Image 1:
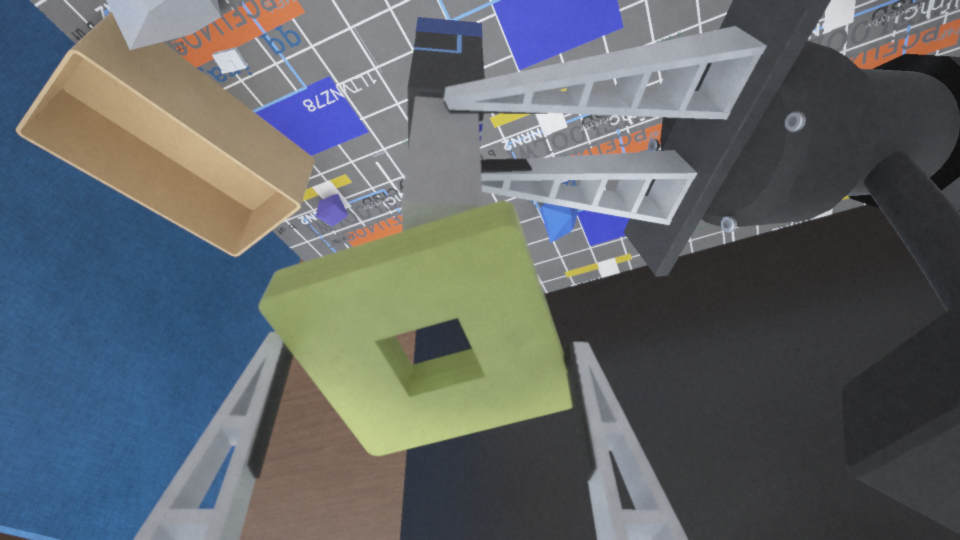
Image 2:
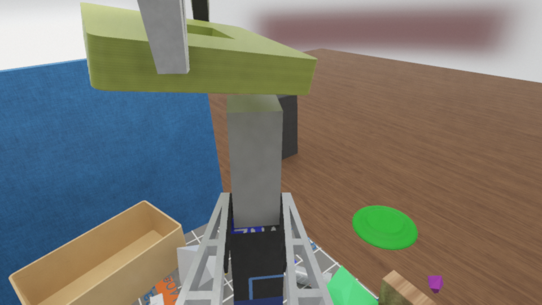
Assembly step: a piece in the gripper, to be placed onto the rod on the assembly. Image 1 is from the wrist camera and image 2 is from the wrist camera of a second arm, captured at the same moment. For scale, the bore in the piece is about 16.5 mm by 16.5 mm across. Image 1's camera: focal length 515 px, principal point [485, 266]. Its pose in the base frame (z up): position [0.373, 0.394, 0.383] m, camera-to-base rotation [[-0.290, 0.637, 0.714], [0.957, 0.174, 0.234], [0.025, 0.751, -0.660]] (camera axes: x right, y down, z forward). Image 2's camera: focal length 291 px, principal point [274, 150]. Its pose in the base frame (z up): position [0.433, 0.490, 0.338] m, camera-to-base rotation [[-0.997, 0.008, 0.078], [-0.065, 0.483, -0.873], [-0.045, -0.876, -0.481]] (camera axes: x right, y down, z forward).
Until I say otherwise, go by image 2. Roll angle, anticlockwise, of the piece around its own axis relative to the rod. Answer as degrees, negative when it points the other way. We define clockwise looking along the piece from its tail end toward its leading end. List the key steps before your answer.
Across its leading end, its midline runs from [86, 56] to [266, 70]
Matched to the rod, that would run from [93, 48] to [276, 78]
So it's rolled about 23° anticlockwise
=> 23

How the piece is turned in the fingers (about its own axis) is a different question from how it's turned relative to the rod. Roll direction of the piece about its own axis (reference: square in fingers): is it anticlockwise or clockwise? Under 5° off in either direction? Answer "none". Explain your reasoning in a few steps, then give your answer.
Across its leading end, its midline runs from [86, 56] to [266, 70]
Square in the fingers, that would run from [93, 48] to [276, 78]
So it's rolled about 23° anticlockwise
=> Anticlockwise

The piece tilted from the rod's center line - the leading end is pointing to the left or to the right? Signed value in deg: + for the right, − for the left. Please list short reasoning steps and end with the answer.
Leading end at [191, 64]
10 mm back along its center line: [193, 24]
If it were straight, that would be at [186, 24]
The difference has a component of 7.3 px to the right
At about 4.04 px/mm, that's 7.3 / 4.04 = 1.8 mm
Its tail end leans asin(1.8 / 10) = 10° that way, so its leading end points to the left
=> -10
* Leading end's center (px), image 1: [433, 328]
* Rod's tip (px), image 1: [440, 233]
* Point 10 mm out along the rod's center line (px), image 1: [439, 269]
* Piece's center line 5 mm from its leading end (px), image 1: [432, 345]
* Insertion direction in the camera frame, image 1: [-0.03, -0.71, 0.70]
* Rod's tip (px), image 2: [253, 102]
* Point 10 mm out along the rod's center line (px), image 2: [252, 68]
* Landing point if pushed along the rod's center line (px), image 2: [195, 103]
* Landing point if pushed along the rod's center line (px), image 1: [435, 288]
